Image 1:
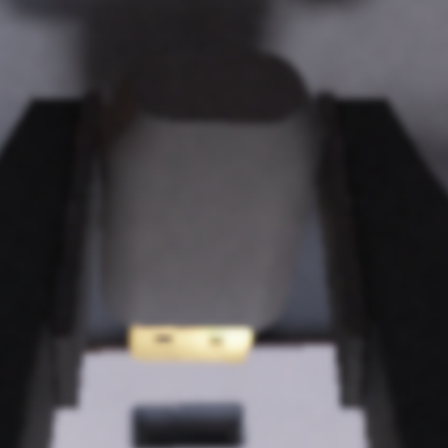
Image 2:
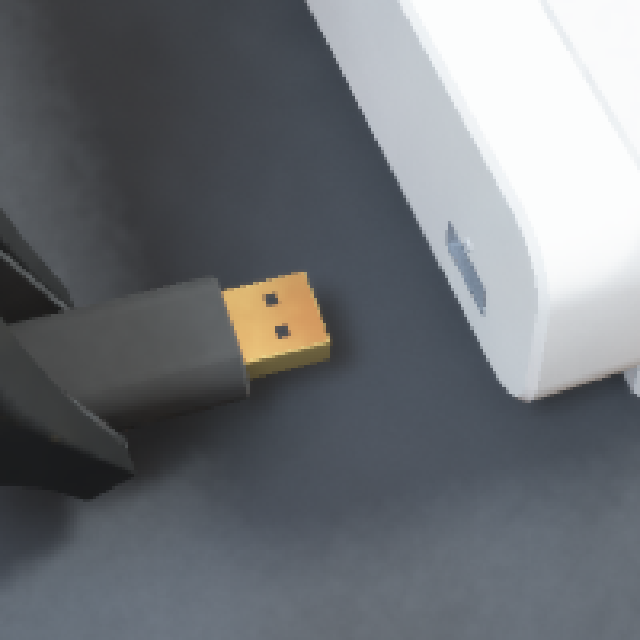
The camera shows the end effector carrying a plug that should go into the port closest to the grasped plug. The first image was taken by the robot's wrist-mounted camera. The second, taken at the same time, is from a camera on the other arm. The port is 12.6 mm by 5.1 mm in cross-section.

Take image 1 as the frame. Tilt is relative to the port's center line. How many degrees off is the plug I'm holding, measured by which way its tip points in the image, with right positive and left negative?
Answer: -3°
